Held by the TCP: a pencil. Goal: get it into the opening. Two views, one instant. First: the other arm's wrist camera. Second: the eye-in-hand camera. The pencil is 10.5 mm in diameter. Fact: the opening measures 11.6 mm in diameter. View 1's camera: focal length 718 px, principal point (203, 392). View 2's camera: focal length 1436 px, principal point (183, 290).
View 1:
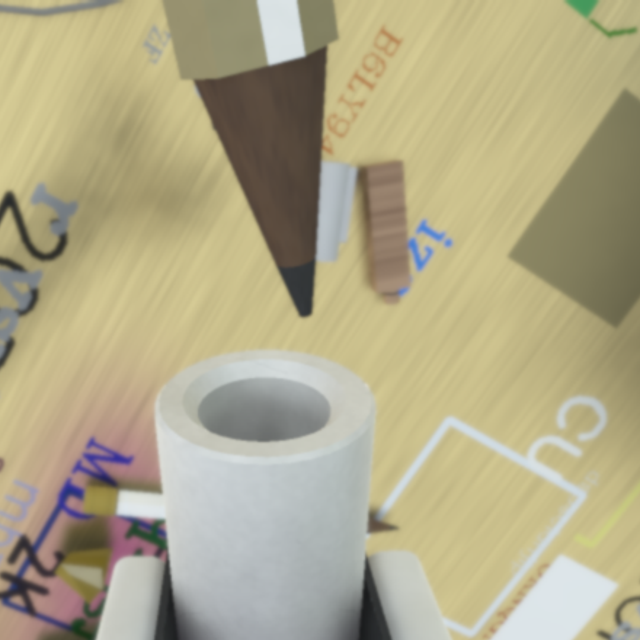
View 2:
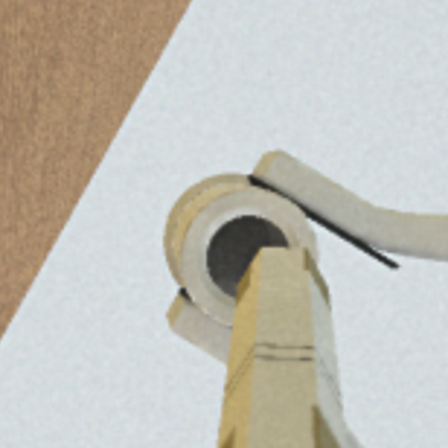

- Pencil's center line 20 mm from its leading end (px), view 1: (253, 33)
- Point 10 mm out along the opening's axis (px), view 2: (255, 264)
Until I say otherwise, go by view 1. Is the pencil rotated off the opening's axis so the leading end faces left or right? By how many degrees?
Right, 10.4 degrees
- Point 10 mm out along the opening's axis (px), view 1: (261, 287)
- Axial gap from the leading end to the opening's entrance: 8.6 mm
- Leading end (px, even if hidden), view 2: (283, 251)
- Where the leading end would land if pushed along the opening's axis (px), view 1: (304, 409)
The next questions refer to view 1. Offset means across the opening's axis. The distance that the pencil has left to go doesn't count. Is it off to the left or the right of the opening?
right
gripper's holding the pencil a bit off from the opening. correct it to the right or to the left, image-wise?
to the left
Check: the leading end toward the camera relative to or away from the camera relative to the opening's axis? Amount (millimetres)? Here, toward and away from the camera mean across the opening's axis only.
Toward, 2.1 mm
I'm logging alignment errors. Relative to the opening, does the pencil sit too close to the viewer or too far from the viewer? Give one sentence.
It sits too close to the viewer.
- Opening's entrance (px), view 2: (249, 258)
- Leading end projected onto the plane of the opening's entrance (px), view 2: (277, 247)
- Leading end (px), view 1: (305, 314)
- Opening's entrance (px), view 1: (263, 396)
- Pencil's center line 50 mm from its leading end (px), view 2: (282, 367)
